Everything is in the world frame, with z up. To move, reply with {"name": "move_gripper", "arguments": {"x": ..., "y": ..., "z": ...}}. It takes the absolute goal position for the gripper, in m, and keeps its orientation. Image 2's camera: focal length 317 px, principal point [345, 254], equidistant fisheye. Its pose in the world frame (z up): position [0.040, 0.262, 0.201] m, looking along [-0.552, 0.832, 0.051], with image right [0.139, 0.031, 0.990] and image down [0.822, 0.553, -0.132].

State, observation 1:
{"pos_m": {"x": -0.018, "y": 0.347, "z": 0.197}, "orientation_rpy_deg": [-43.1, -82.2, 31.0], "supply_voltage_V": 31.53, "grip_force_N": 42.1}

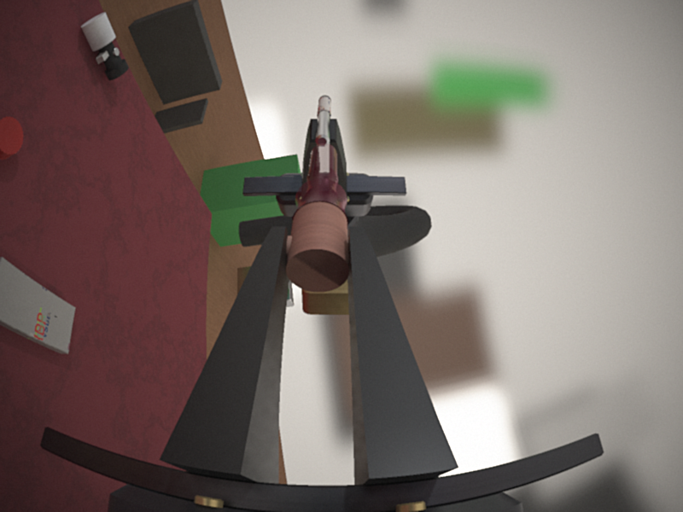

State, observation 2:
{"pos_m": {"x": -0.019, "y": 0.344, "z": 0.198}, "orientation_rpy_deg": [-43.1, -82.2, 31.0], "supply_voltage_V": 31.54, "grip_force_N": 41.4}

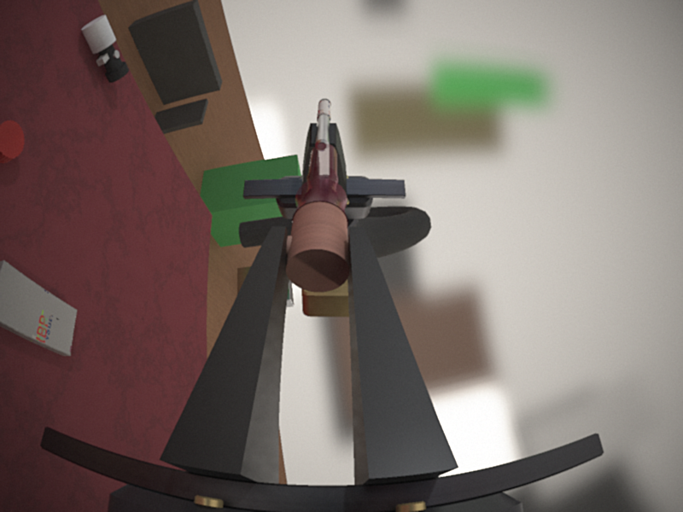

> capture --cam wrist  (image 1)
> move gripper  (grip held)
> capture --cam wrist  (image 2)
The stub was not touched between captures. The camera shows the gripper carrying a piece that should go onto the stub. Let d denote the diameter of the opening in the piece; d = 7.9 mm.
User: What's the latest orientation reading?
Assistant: [-43.1, -82.2, 31.0]
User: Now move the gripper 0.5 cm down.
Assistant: {"name": "move_gripper", "arguments": {"x": -0.019, "y": 0.344, "z": 0.193}}
